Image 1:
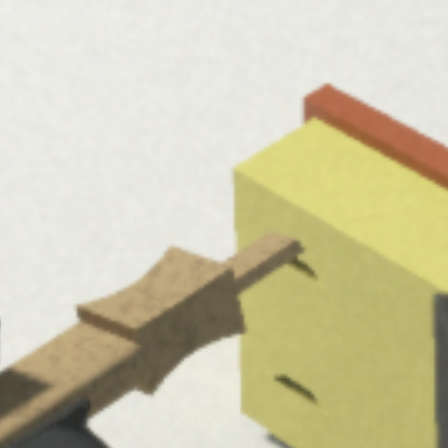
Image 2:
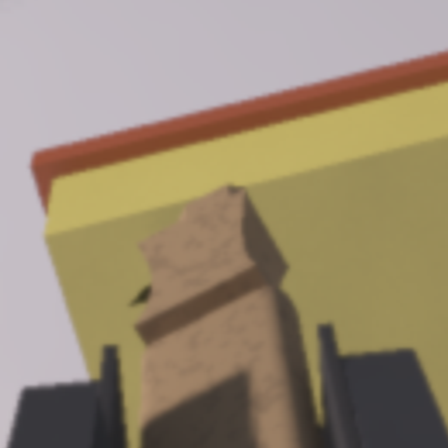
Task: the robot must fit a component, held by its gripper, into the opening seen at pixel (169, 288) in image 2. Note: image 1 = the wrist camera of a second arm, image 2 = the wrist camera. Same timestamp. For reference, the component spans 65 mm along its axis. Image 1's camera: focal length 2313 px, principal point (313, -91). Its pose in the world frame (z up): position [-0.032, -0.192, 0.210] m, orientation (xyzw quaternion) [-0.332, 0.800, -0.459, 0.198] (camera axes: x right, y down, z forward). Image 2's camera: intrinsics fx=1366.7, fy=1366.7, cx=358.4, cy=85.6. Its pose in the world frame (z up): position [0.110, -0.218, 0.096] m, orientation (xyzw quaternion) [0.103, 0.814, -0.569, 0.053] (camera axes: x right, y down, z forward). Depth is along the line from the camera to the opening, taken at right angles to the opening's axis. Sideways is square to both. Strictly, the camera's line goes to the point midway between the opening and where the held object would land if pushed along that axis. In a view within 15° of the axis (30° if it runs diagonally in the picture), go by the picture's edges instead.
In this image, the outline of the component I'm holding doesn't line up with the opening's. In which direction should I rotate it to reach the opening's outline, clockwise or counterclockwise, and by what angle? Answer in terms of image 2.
Clockwise, 14°.
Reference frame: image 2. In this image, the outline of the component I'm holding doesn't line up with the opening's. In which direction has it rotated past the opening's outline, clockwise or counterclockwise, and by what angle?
Counterclockwise, 14°.
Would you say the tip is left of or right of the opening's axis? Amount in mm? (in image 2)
right, 4 mm
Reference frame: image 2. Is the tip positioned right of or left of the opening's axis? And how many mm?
right, 4 mm
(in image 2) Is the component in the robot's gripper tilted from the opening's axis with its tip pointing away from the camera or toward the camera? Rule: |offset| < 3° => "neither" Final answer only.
neither
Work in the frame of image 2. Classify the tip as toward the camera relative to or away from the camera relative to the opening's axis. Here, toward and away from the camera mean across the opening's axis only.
toward
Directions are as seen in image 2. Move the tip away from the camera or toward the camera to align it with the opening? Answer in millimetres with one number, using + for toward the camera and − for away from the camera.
-14
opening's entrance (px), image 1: (295, 263)
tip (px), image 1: (284, 238)
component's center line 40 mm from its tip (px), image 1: (13, 415)
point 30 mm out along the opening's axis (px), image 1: (110, 386)
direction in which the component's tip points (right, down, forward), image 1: [0.69, -0.37, 0.62]
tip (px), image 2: (209, 198)
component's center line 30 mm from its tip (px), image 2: (222, 364)
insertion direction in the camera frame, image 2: [-0.13, -0.33, 0.94]
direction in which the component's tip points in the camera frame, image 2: [-0.13, -0.33, 0.94]
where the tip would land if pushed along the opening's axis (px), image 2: (206, 163)
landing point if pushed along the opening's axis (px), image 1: (336, 205)
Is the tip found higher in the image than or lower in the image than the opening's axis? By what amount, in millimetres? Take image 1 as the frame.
higher, 3 mm
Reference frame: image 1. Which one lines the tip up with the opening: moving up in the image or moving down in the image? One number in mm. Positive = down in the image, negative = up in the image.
+3
